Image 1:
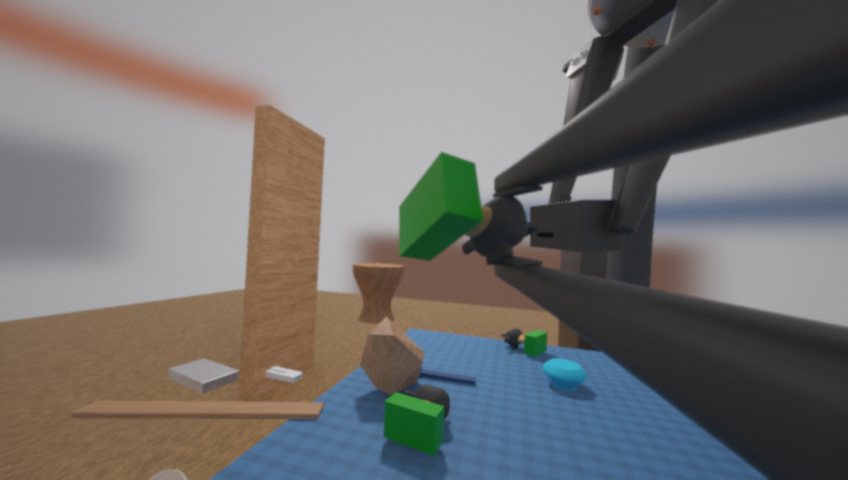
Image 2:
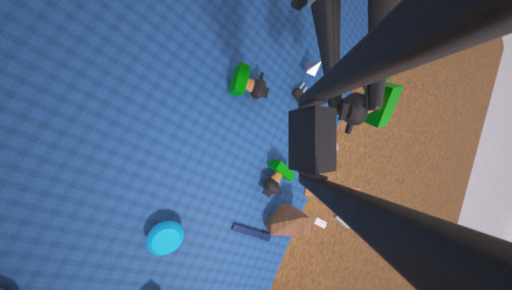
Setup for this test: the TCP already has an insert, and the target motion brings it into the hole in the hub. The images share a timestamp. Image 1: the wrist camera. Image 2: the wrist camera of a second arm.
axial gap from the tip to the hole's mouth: 26.9 mm
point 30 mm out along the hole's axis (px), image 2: [341, 147]
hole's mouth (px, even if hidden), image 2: [316, 148]
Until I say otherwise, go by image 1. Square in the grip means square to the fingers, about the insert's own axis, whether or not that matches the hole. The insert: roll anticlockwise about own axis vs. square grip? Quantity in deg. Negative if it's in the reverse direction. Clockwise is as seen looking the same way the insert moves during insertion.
26
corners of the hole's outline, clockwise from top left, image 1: [537, 232], [553, 232], [553, 237], [537, 237]
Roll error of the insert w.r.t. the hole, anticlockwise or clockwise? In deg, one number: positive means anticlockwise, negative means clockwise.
28
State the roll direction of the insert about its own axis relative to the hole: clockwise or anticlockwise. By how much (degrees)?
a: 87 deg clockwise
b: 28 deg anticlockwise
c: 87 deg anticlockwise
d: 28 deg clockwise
b
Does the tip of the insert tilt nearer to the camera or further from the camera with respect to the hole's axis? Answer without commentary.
further
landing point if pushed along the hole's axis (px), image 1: [584, 232]
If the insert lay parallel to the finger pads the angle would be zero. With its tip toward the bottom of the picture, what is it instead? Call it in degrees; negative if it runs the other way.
12
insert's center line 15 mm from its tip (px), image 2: [354, 109]
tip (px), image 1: [526, 234]
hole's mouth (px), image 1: [545, 234]
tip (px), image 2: [340, 112]
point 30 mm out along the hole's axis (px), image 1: [490, 236]
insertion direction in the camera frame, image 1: [0.98, -0.02, 0.20]
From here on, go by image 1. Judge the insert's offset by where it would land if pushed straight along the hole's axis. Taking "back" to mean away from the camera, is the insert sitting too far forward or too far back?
too far forward
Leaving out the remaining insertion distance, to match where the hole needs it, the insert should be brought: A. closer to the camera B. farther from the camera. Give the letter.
B
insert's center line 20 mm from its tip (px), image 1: [486, 224]
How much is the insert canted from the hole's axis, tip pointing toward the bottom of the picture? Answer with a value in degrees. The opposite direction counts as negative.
11
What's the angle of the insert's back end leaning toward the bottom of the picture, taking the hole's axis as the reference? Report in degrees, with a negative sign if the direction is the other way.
-11
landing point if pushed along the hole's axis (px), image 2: [318, 109]
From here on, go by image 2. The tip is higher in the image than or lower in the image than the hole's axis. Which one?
higher
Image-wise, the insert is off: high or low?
High
